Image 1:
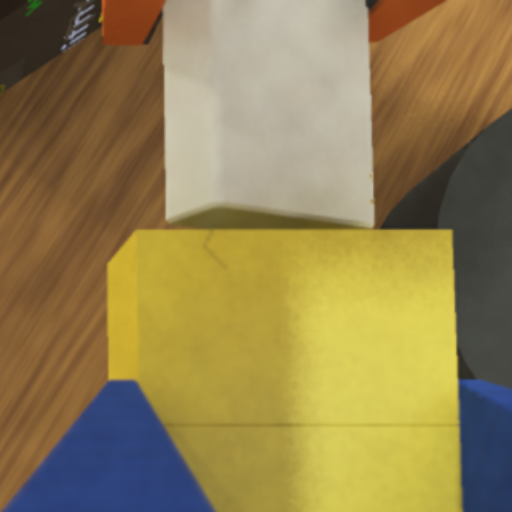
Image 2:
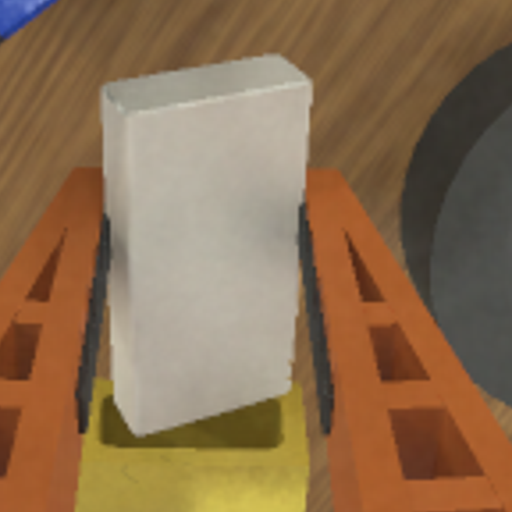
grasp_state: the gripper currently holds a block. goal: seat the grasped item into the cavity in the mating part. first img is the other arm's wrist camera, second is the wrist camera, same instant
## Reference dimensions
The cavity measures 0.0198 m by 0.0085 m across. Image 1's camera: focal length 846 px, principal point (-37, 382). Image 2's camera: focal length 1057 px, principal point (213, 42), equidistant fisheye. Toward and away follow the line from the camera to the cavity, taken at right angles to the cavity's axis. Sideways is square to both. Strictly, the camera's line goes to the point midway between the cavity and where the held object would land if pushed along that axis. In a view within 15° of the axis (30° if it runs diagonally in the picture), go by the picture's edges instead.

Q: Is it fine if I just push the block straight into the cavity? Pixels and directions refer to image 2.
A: Not yet. Turn the block 24.6 deg clockwise, as seen from its tail end. Shift the block 1 mm left and 2 mm closer to the camera. Then slide it straight in.

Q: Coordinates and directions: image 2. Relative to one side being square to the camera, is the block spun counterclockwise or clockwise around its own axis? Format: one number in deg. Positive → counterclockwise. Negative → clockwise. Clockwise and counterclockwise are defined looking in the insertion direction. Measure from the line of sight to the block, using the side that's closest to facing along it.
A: +24.9

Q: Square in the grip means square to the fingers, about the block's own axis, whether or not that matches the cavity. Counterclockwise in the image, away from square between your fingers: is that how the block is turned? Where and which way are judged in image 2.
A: Yes
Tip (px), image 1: (271, 226)
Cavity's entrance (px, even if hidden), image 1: (263, 248)
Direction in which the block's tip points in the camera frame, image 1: [0.00, 1.00, -0.06]
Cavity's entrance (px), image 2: (190, 421)
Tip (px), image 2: (202, 396)
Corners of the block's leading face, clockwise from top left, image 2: (111, 398), (263, 355), (293, 392), (135, 439)
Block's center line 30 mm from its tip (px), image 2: (206, 153)
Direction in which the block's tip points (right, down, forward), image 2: [-0.02, 0.92, 0.38]
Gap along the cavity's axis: 2 mm
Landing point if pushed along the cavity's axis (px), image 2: (202, 412)
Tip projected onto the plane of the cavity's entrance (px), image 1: (272, 252)
